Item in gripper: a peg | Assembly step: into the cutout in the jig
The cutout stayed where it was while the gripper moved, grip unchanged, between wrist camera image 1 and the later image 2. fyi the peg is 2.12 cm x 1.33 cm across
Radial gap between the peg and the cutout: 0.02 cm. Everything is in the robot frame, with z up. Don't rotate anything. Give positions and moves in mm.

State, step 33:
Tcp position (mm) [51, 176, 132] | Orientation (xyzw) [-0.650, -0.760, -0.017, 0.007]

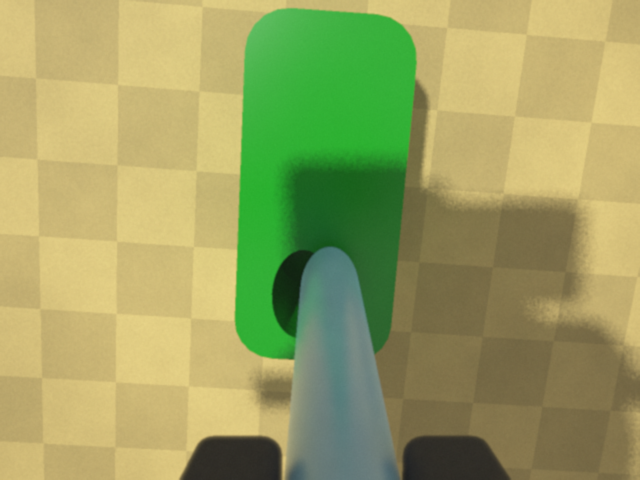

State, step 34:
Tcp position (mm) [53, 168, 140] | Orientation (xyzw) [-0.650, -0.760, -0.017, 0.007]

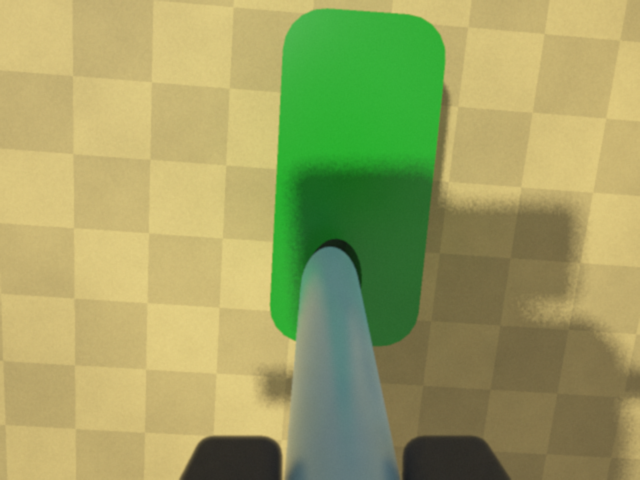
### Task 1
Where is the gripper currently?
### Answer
[53, 168, 140]
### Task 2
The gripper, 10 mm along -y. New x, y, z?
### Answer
[53, 158, 140]
